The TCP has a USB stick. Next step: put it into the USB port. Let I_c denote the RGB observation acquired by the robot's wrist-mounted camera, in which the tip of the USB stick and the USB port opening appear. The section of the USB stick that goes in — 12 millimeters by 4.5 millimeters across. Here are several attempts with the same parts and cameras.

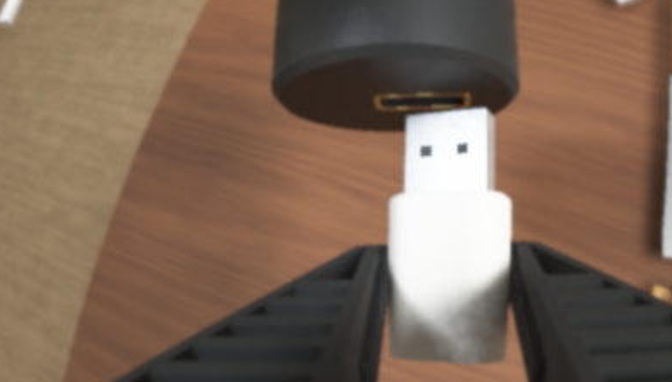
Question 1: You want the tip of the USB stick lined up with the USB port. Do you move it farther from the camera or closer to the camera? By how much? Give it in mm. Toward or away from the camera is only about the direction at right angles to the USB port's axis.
1.5 mm farther
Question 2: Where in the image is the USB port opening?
[422, 101]
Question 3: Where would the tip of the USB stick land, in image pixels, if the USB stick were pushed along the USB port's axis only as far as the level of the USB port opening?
[449, 98]

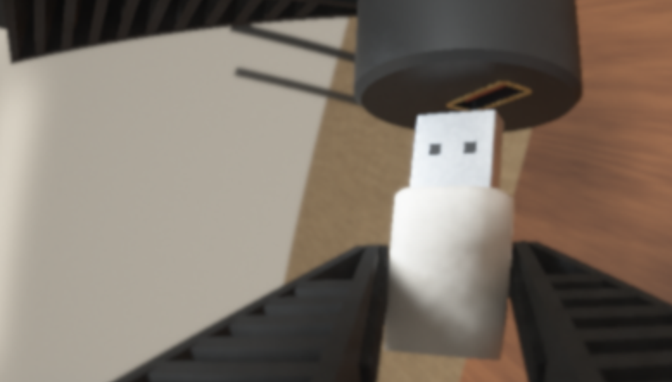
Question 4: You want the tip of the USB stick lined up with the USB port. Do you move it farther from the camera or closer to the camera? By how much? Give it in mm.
3.3 mm farther
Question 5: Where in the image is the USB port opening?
[487, 98]
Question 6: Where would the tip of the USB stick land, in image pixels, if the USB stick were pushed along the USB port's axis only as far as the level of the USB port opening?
[460, 90]

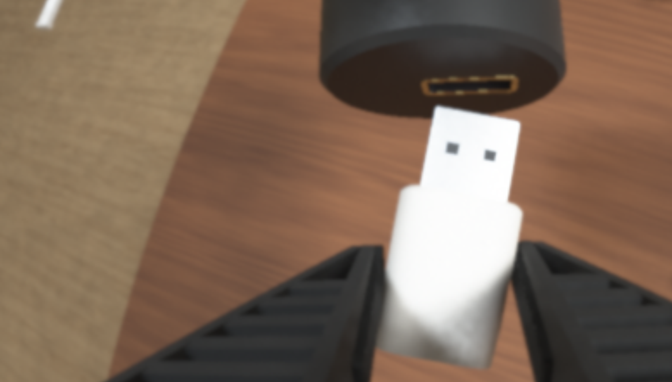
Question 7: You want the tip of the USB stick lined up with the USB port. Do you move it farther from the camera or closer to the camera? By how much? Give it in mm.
1.4 mm farther
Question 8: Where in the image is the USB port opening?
[469, 85]
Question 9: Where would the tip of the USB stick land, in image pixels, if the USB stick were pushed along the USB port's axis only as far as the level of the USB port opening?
[475, 82]

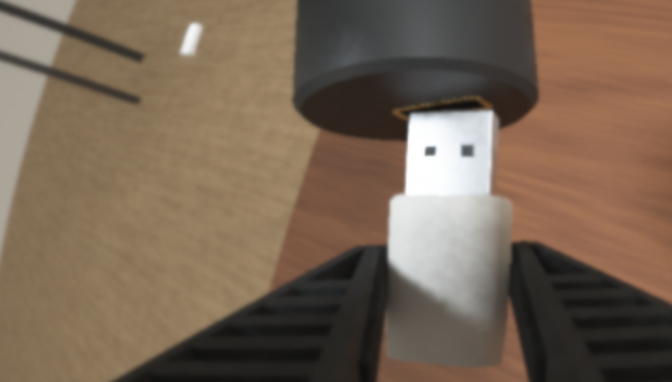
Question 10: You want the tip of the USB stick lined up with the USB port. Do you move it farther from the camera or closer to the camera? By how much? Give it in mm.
2.0 mm farther
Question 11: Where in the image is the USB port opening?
[441, 109]
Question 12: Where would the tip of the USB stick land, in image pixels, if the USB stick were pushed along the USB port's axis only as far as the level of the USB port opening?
[454, 104]

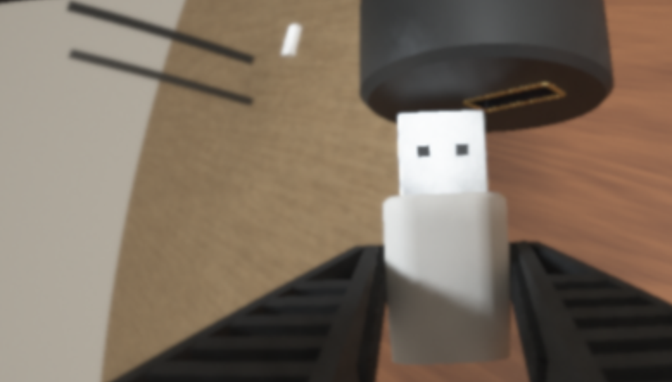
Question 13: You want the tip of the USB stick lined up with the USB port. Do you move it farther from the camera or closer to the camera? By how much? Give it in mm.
1.7 mm closer
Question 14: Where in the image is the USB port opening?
[513, 98]
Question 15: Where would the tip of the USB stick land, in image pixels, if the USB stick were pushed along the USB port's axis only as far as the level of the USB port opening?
[440, 104]

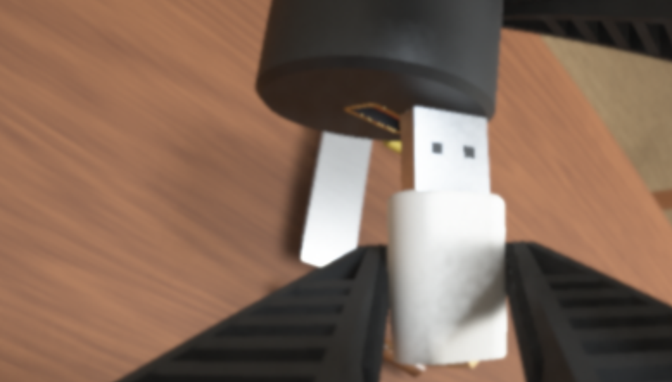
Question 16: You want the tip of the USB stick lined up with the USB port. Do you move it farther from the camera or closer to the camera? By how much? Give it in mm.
7.3 mm farther
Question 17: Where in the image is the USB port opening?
[386, 119]
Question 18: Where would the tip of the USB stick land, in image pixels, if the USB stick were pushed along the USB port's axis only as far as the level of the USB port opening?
[444, 110]

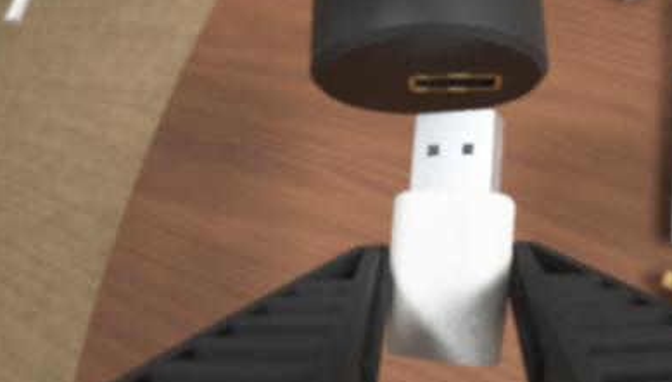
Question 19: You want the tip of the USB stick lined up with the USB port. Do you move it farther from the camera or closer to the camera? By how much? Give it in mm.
4.1 mm farther
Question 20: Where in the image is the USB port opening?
[455, 83]
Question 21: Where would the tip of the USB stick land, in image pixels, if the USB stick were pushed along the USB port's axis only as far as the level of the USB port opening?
[458, 73]

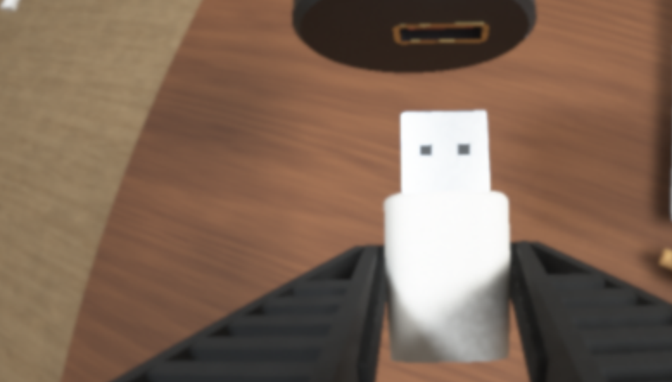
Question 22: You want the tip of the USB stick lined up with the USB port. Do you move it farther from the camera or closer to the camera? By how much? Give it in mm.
0.0 mm
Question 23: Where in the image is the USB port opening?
[441, 33]
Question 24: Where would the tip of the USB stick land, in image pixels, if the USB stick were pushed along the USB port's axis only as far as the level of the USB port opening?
[441, 33]
